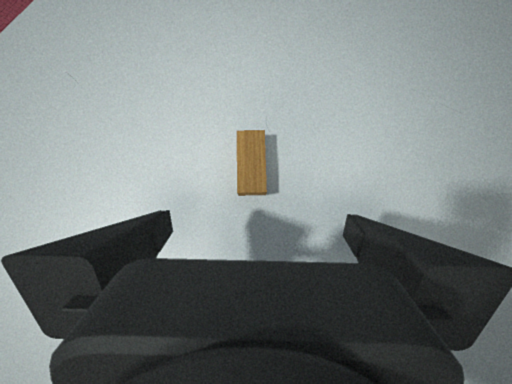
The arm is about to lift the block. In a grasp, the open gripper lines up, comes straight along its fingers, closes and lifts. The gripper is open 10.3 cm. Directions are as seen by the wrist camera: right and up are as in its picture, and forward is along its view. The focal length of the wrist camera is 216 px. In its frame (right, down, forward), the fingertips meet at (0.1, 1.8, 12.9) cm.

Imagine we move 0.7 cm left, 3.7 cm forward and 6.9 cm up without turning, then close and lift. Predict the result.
The fingers miss it, and close on air.
